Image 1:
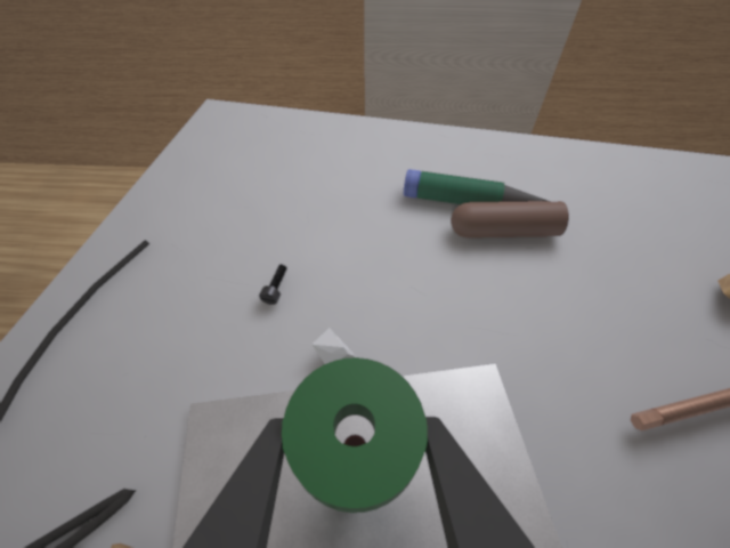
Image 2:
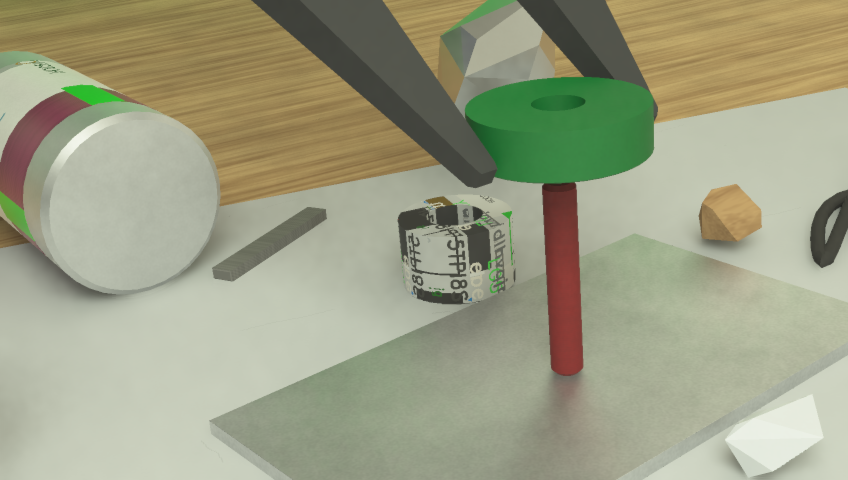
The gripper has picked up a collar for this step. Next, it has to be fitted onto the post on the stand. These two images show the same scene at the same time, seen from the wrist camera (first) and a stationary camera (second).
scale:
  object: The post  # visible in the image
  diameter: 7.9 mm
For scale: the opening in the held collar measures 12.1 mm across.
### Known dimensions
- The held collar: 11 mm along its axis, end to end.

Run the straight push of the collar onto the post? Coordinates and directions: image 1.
Yes. It's lined up and straight, so guide it straight on.
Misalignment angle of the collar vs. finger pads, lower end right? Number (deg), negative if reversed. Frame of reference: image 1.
1.3
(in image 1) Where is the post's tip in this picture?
x=354, y=445
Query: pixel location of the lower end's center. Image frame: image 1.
x=355, y=435
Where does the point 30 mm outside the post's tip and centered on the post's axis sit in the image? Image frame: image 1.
x=352, y=417
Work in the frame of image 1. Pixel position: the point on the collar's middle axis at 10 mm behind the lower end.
x=354, y=426
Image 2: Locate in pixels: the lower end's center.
x=560, y=151
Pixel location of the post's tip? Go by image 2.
x=559, y=181
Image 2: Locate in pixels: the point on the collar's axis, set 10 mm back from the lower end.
x=558, y=109
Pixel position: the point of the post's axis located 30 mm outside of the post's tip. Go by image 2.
x=553, y=53
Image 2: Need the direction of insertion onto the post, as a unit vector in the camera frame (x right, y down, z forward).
[0.08, 0.92, 0.38]
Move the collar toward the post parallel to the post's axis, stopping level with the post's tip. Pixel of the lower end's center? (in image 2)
x=561, y=183
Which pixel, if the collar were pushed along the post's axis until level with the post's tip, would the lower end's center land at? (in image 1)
x=355, y=441
